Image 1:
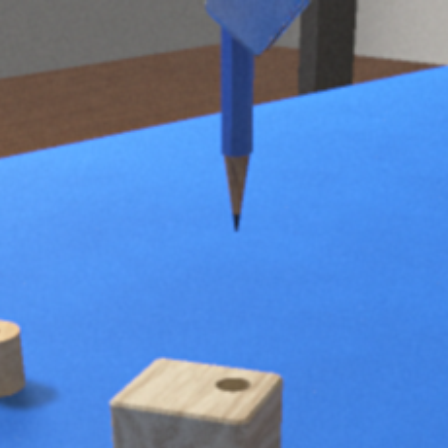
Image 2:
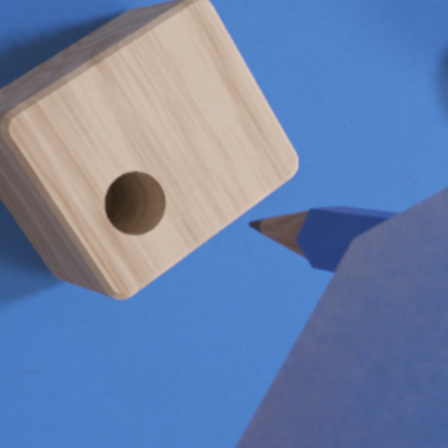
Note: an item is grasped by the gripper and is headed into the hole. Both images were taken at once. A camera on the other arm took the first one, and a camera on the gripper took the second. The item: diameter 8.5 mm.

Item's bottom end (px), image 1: [236, 231]
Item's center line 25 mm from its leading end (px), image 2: [345, 239]
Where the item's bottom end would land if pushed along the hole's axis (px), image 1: [235, 385]
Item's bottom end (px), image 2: [251, 224]
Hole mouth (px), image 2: [135, 203]
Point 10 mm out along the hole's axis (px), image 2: [158, 206]
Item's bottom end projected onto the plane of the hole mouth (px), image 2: [130, 205]

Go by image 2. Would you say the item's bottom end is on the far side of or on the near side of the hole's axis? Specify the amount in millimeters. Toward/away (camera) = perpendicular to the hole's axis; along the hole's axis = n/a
Near side, 1 mm
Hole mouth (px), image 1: [233, 384]
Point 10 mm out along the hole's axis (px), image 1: [233, 352]
